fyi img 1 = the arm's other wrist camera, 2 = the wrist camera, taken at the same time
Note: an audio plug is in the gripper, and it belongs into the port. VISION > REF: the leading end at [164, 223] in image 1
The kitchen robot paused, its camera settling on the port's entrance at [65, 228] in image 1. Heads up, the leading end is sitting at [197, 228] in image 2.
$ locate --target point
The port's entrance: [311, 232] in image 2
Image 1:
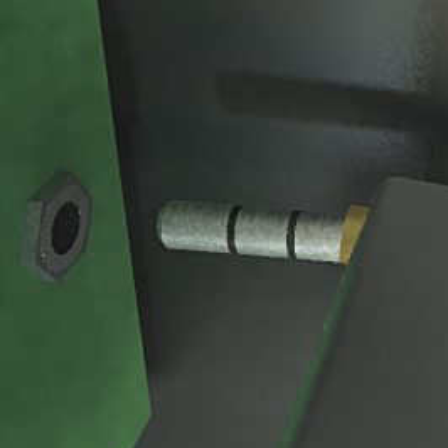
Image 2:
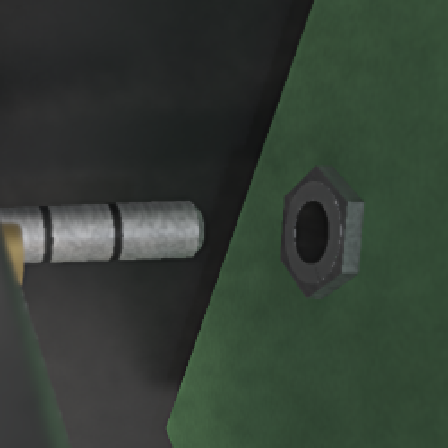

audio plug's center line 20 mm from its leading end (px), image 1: [319, 236]
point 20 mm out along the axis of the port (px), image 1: [227, 254]
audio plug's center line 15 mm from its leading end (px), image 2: [61, 233]
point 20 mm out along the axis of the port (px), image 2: [128, 226]
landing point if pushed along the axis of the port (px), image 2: [298, 232]
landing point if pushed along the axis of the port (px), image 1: [73, 208]

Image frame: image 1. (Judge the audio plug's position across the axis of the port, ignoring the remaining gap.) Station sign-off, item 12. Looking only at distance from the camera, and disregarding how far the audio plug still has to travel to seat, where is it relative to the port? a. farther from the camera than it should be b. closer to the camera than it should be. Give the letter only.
a

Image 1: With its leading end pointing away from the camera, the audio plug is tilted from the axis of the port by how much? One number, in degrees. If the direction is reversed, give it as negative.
3

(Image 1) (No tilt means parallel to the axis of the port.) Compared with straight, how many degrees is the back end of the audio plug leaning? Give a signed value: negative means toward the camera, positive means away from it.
-3°

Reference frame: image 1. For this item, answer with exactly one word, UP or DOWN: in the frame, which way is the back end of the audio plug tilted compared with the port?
UP

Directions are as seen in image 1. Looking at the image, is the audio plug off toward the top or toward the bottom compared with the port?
It's off toward the top of the image.

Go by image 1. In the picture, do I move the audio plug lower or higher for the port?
Move it lower in the picture.

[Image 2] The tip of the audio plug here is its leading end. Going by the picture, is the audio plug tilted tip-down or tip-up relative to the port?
tip-up
